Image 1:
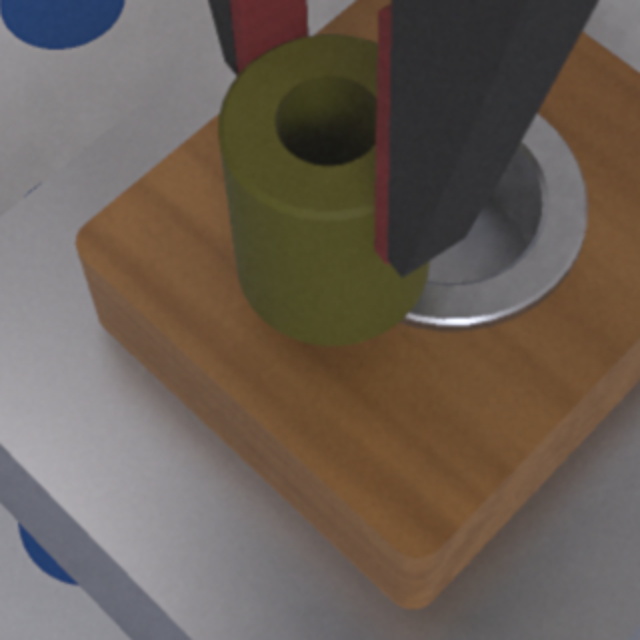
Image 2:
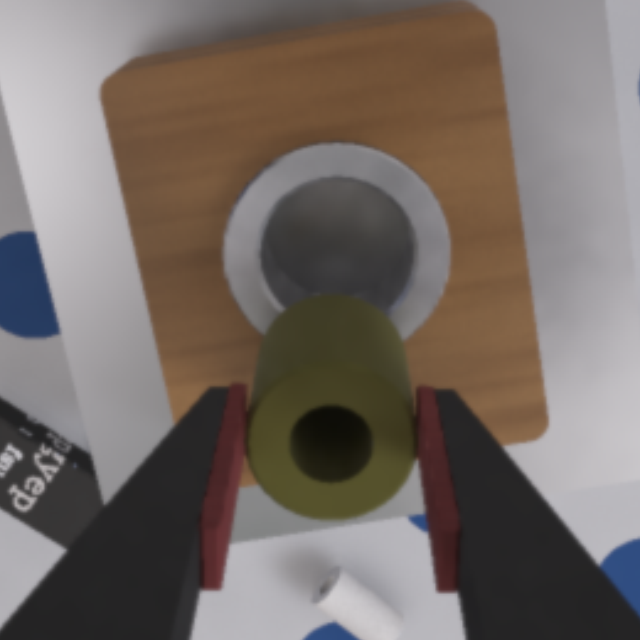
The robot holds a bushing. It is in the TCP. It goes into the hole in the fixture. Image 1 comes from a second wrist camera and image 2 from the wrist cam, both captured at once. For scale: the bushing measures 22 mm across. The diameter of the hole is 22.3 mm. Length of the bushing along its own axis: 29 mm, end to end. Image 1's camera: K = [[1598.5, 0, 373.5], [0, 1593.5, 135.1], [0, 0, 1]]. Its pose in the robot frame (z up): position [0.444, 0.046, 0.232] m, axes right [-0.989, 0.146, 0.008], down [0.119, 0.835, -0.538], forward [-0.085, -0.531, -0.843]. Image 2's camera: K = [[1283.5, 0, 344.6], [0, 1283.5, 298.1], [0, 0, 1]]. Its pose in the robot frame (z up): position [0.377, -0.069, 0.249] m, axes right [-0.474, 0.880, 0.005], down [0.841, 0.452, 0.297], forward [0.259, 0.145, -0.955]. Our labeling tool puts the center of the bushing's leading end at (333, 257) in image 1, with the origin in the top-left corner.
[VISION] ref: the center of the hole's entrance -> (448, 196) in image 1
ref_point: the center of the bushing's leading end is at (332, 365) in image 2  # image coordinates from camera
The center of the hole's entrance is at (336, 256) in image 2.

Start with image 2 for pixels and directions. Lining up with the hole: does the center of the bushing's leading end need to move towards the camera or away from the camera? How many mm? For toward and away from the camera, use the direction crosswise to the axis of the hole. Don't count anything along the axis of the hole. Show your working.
Image 2: leading end at (332, 365), hole at (336, 256)
Image 1: leading end at (333, 257), hole at (448, 196)
Let g be the gap along the axis, d the offset away from image 2's camera, and s the offset to the right in image 2
s ≈ -0.5 mm
In image 2 it looks 15.9 mm out along the axis: 0.27 g + 0.96 d = 15.9
In image 1 it looks -8.2 mm out along the axis: 0.51 g - 0.58 d - 0.64 s = -8.2
Solving: g = 1.6 mm, d = 16.1 mm
So: towards, 16.1 mm
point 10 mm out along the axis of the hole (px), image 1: (452, 150)
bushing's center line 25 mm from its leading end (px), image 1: (329, 140)
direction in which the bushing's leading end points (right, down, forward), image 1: [-0.01, 0.54, 0.84]
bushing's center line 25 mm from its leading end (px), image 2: (331, 432)
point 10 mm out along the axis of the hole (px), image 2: (336, 276)
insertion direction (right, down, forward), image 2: [0.00, -0.30, 0.95]
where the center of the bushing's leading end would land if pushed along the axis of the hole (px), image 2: (332, 361)
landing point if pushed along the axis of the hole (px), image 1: (333, 263)
